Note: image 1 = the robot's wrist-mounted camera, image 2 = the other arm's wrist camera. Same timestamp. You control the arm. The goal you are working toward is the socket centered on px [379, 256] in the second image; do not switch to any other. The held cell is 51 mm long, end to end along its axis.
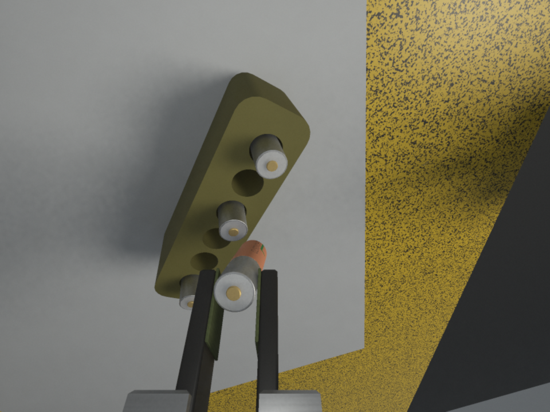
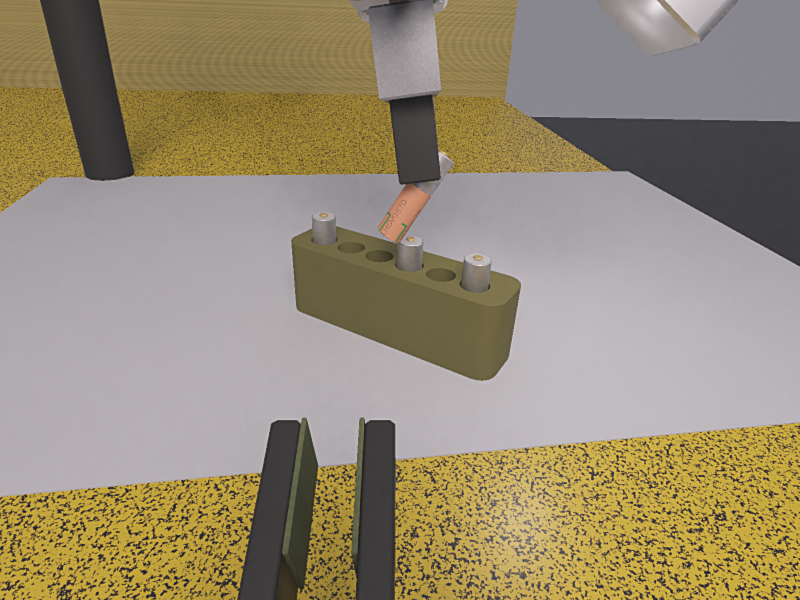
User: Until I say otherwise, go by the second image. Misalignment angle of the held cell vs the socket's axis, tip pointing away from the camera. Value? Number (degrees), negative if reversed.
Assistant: -12
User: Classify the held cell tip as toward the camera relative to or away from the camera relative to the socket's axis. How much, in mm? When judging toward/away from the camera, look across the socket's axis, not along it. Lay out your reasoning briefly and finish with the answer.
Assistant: The second image: tip at (388, 235), socket at (379, 256)
The first image: tip at (252, 253), socket at (217, 238)
Let g be the gap along the axis, d the offset away from the second image's camera, and s the offset to the right in the second image
s ≈ 4.5 mm
In the second image it looks 10.7 mm out along the axis: 0.9 g + 0.43 d = 10.7
In the first image it looks 17.7 mm across the axis (right is positive): -0.99 d - 0.16 s = 17.7
Solving: g = 20.8 mm, d = -18.6 mm
=> toward, 18.6 mm
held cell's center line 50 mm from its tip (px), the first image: (234, 292)
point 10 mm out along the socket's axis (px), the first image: (217, 251)
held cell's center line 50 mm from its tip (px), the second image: (442, 154)
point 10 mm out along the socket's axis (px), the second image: (379, 240)
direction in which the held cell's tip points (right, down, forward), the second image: [-0.56, 0.79, 0.25]
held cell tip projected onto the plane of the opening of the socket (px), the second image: (387, 270)
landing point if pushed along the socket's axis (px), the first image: (248, 227)
